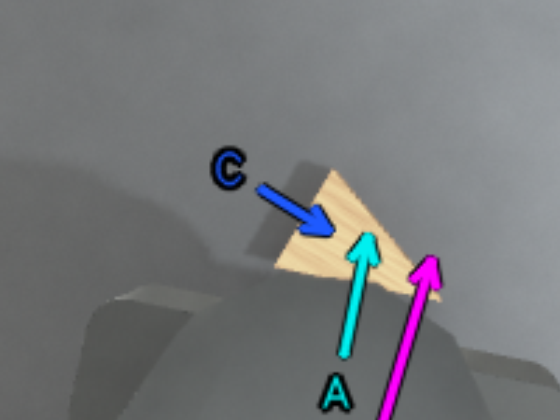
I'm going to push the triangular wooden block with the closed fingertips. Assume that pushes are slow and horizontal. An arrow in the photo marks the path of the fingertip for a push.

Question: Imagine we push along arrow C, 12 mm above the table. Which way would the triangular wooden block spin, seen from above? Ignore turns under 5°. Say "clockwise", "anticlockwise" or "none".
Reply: none
